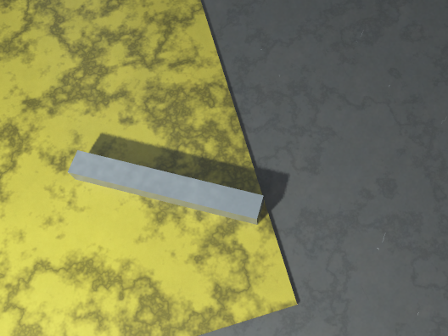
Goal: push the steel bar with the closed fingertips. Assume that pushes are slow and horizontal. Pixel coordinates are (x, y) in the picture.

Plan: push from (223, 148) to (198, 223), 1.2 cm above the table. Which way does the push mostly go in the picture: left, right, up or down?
down

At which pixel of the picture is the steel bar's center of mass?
(166, 187)

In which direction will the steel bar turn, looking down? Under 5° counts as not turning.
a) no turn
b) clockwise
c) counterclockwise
b
